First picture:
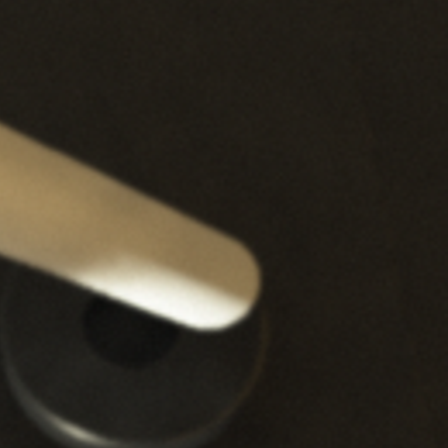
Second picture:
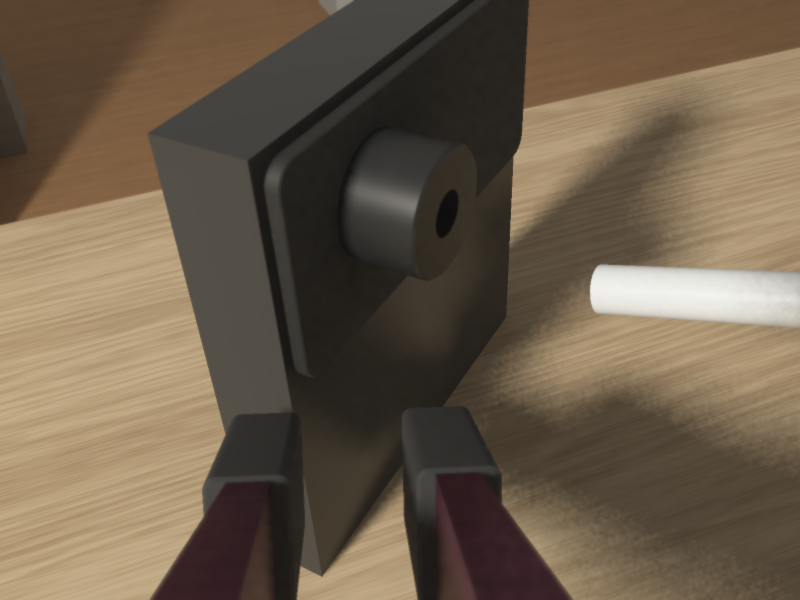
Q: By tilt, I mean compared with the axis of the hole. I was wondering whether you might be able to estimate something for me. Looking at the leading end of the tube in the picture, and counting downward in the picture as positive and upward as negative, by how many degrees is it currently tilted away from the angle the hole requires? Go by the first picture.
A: -1.9°
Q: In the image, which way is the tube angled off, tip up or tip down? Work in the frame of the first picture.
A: Tip up
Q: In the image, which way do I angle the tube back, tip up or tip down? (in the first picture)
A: Tip down
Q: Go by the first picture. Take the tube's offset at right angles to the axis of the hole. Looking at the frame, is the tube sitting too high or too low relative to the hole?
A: Too low
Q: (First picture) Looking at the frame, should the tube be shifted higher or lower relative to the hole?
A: Higher
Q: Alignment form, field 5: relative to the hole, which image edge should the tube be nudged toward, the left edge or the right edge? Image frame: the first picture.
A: Left edge
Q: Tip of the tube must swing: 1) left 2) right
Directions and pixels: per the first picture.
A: 1
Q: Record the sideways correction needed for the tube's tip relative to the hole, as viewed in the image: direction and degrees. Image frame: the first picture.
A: Left, 16.8°
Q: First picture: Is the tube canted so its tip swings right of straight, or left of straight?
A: Right
